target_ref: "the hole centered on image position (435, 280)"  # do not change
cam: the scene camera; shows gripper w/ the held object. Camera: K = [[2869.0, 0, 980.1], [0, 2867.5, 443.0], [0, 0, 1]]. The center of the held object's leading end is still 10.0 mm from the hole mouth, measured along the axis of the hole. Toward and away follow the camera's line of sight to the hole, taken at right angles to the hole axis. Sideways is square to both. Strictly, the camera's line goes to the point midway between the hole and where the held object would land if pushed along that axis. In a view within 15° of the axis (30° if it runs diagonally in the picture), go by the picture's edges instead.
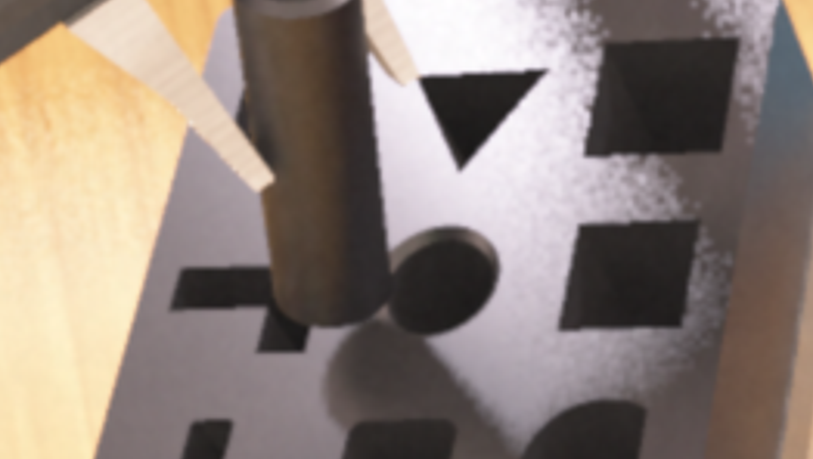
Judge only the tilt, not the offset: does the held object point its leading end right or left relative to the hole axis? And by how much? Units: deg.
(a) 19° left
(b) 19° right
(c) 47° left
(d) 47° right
a
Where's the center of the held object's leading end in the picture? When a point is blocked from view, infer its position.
[334, 293]
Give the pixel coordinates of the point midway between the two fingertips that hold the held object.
[332, 127]
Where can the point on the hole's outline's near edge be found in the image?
[460, 317]
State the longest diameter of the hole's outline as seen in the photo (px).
116 px
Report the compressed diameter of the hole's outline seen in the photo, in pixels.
88 px
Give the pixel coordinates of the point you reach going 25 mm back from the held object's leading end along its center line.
[322, 197]
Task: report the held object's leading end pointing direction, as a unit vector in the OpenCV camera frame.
[-0.08, 0.65, 0.75]
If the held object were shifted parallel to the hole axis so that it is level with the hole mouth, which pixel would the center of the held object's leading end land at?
[354, 321]
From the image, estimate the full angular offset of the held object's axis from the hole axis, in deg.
19°
